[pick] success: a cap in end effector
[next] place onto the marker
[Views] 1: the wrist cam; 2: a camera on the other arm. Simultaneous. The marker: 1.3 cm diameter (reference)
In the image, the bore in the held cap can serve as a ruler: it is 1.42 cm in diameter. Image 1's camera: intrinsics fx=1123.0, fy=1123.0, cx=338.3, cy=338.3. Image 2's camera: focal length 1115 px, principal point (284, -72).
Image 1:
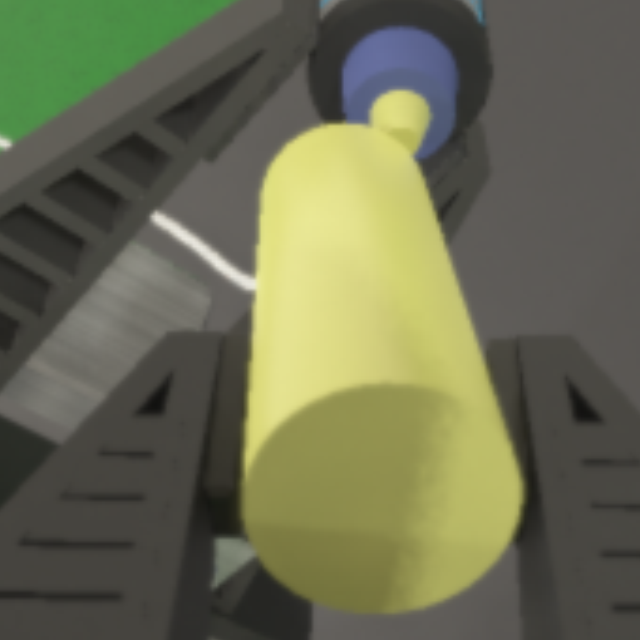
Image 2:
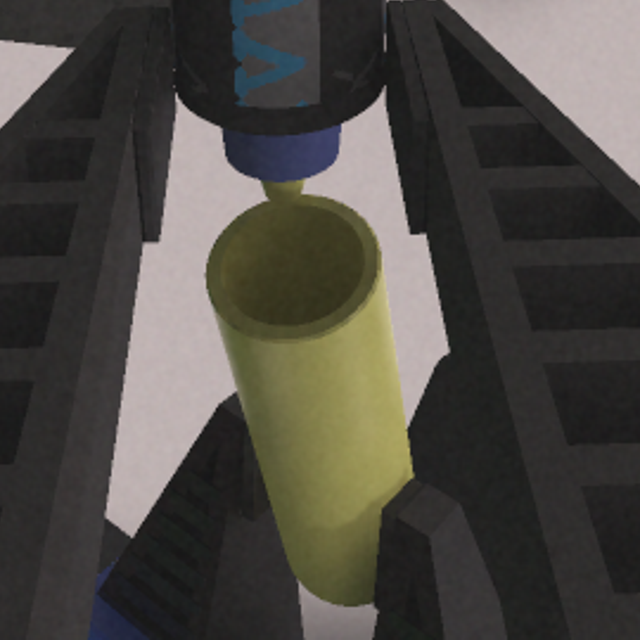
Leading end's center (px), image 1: (343, 202)
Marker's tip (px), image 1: (400, 143)
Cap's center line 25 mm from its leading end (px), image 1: (356, 302)
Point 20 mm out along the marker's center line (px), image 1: (403, 263)
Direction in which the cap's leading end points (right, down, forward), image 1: [-0.04, -0.45, 0.89]
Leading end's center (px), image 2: (292, 262)
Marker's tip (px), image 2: (283, 191)
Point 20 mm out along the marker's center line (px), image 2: (287, 343)
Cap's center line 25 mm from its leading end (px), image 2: (323, 402)
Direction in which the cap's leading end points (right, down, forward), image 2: [-0.14, -0.80, -0.59]
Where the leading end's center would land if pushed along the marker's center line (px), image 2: (292, 241)
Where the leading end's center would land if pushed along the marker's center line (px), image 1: (344, 189)
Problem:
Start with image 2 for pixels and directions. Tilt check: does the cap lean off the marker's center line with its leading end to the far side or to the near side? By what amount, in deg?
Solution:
15° to the near side
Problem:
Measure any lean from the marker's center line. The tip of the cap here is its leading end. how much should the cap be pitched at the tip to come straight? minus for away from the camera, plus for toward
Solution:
-15°
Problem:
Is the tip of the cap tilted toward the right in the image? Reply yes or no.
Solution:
no
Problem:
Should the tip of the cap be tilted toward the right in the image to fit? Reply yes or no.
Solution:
yes
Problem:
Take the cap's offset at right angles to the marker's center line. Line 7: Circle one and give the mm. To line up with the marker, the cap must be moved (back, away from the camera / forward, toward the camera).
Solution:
Back, away from the camera, 8.3 mm
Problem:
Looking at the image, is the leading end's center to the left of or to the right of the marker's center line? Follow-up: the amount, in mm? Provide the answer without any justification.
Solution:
0.7 mm right
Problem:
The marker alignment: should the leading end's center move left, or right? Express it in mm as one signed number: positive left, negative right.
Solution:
0.7
